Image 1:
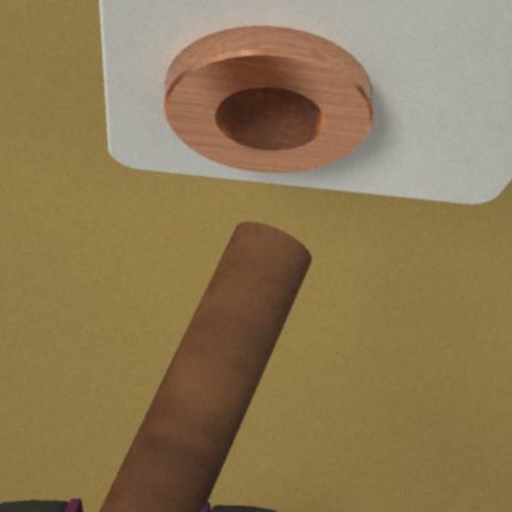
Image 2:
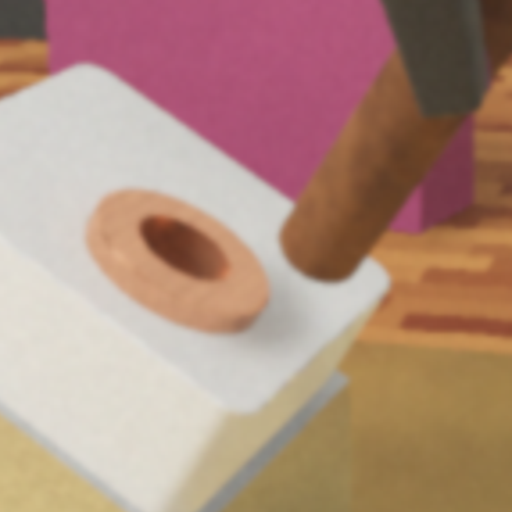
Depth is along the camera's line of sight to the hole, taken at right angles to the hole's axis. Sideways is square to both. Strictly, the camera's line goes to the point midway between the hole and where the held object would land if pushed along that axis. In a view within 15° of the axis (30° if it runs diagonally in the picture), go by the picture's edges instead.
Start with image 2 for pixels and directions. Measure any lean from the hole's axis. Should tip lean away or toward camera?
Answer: toward
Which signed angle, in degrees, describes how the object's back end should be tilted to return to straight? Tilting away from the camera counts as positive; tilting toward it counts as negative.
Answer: +22°
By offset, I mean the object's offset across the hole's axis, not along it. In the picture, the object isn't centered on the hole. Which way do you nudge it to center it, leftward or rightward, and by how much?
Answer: Leftward, 14.3 mm
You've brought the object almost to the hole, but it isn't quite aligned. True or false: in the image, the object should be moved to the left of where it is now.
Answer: True
